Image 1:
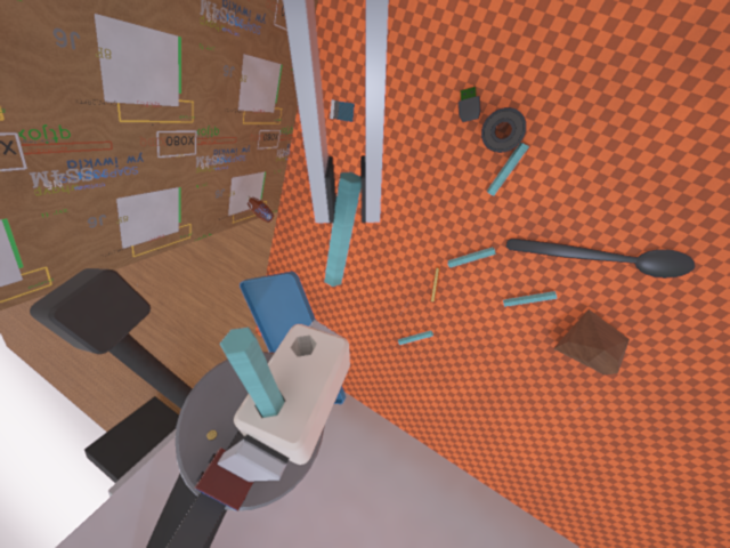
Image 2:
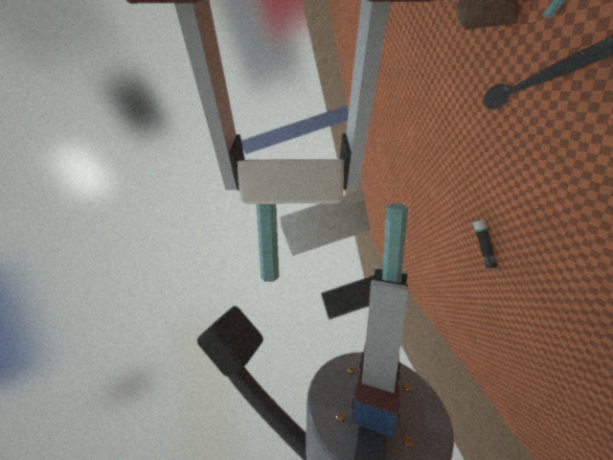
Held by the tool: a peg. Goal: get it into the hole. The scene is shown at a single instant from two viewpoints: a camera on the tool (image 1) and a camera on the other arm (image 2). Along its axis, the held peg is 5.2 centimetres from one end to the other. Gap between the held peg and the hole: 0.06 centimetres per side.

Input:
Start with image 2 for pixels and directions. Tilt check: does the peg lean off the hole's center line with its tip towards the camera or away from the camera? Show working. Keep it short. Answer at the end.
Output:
Tip at (397, 206)
30 mm back along its center line: (392, 262)
If it were straight, that would be at (391, 268)
The difference has a component of 5.0 px away from the camera
At about 0.91 px/mm, that's 5.0 / 0.91 = 5.5 mm
Its back end leans asin(5.5 / 30) = 11° that way, so its tip points towards the camera
Answer: towards
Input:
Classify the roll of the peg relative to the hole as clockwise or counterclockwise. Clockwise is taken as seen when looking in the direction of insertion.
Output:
counterclockwise
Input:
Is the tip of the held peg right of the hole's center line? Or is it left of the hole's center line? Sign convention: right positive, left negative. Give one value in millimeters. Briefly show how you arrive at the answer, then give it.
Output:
Tip at (397, 206), hole at (319, 200)
Gap along the axis ≈ 2.6 mm
Pushed straight in, it lands at (397, 200)
Its miss has a component of 78.7 px right
Scale that way ≈ 2.31 px/mm
Offset = 78.7 / 2.31 = 34.1 mm
Answer: 34.1
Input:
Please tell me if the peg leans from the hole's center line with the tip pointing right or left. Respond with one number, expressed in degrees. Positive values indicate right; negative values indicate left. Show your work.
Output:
Tip at (397, 206)
30 mm back along its center line: (392, 262)
If it were straight, that would be at (391, 268)
The difference has a component of 2.8 px right
At about 2.18 px/mm, that's 2.8 / 2.18 = 1.3 mm
Its back end leans asin(1.3 / 30) = 2° that way, so its tip points left
Answer: -2
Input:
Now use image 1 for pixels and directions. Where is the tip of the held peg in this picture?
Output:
(333, 280)
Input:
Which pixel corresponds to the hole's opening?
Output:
(303, 345)
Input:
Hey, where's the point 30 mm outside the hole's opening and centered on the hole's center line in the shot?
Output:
(291, 295)
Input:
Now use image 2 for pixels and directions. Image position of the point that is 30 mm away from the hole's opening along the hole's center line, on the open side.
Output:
(318, 261)
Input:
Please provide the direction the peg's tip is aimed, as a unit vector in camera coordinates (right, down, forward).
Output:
[-0.09, -0.90, -0.44]
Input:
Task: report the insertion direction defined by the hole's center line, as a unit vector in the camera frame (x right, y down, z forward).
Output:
[-0.01, -0.96, -0.28]
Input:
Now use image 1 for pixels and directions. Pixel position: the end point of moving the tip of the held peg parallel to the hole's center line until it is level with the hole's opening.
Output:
(333, 284)
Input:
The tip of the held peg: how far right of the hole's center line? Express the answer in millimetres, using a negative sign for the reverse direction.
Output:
16.6
